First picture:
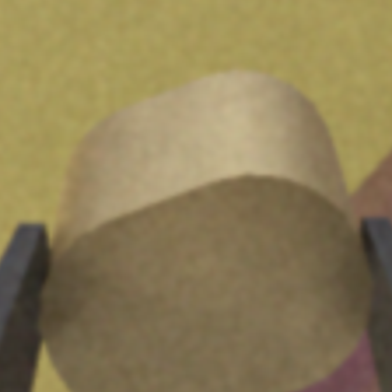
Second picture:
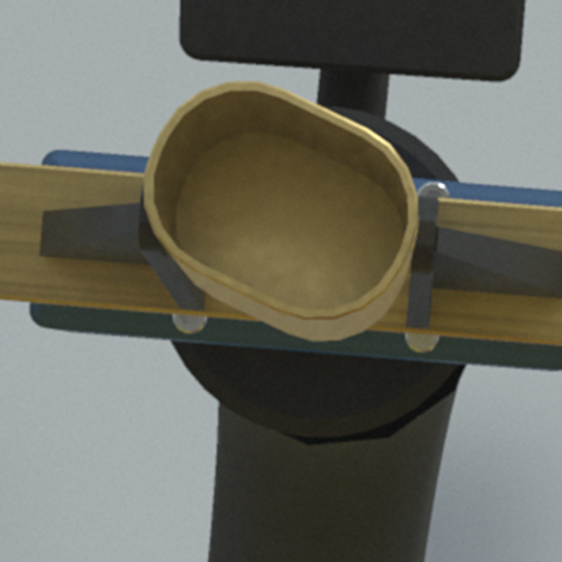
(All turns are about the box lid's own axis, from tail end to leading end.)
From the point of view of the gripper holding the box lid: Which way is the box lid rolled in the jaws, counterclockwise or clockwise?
Counterclockwise
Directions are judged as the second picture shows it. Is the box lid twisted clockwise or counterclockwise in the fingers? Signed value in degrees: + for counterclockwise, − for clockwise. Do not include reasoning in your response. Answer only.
-21.1
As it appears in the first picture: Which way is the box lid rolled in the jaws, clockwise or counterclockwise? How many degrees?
21.1 degrees counterclockwise
